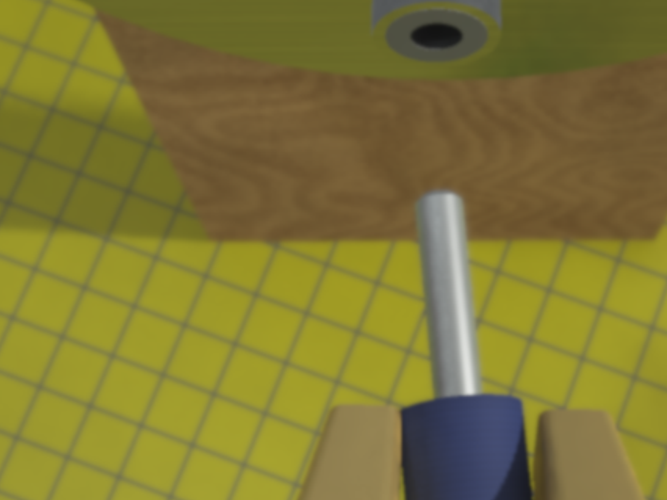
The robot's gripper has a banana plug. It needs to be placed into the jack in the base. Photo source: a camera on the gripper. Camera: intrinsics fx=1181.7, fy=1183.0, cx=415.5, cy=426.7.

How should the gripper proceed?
Swing the banana plug's rear end 5° left, pivoting on its tip. Then slide it straight in.
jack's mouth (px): (436, 36)
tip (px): (437, 196)
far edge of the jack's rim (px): (436, 49)
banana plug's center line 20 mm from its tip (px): (461, 432)
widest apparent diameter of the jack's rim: 53 px
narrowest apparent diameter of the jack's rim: 27 px
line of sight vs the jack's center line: 61°
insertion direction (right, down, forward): [0.00, -0.98, 0.19]
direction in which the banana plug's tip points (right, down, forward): [-0.09, -0.98, 0.19]
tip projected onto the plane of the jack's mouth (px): (436, 36)
